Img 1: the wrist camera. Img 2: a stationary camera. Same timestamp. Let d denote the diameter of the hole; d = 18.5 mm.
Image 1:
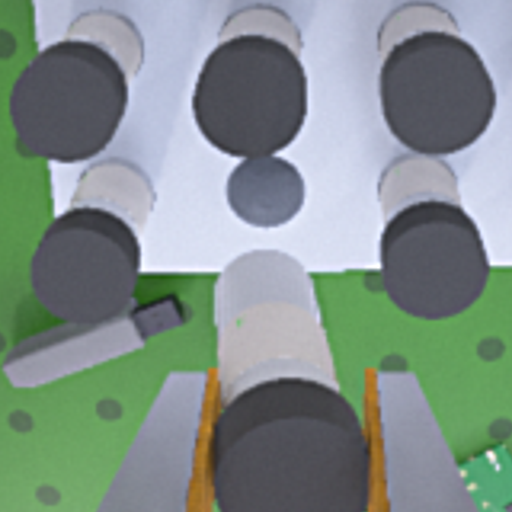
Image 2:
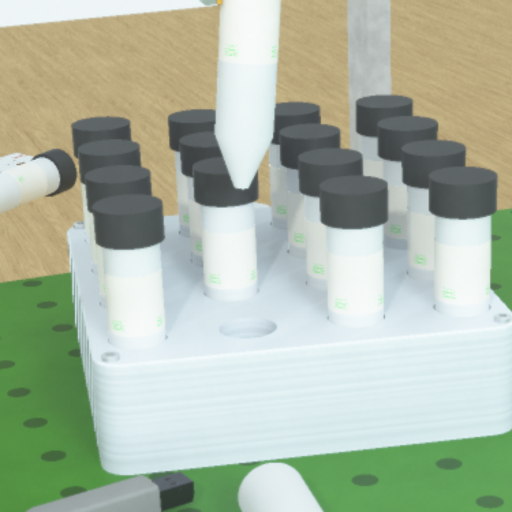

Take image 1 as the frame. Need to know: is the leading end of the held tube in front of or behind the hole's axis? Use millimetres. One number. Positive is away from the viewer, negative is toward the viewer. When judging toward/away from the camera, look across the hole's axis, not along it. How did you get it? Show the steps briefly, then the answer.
Image 1: tip at (259, 260), hole at (265, 191)
Image 2: tip at (241, 187), hole at (248, 327)
Let g be the gap along the axis, d the offset away from image 1's camera, and s the offset to the right in image 1
s ≈ 0.1 mm
In image 1 it looks 13.4 mm out along the axis: 0.38 g + 0.93 d = 13.4
In image 2 it looks 43.5 mm out along the axis: 0.93 g - 0.36 d = 43.5
Solving: g = 45.2 mm, d = -4.1 mm
=> -4.1

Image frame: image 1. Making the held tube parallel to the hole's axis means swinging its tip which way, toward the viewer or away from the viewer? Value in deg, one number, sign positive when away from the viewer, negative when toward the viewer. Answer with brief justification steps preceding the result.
If it were straight, the held tube would be seen about 26° from end-on
It's seen about 23° from end-on
Its rear end leans 26 - 23 = 3° toward the viewer, so its tip points away from the viewer
=> -3

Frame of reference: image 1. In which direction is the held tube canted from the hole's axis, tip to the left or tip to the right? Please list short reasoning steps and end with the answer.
Tip at (259, 260)
50 mm back along its center line: (278, 383)
If it were straight, that would be at (245, 399)
The difference has a component of 30.9 px to the right
At about 6.46 px/mm, that's 30.9 / 6.46 = 4.8 mm
Its rear end leans asin(4.8 / 50) = 6° that way, so its tip points to the left
=> Left

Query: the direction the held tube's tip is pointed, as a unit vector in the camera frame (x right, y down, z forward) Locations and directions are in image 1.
[-0.11, -0.30, 0.95]

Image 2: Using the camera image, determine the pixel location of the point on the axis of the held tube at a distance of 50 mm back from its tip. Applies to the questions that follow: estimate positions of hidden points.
(249, 22)

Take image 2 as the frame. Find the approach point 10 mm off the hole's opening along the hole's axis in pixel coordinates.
(246, 298)

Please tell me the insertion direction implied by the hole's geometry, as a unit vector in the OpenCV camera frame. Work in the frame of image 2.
[0.04, 0.92, 0.39]

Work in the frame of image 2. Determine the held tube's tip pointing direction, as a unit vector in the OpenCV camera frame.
[-0.06, 0.94, 0.33]

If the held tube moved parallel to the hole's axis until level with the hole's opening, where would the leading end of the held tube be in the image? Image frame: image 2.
(247, 323)

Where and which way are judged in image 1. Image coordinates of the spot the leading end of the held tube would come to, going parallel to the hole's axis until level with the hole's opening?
(267, 175)
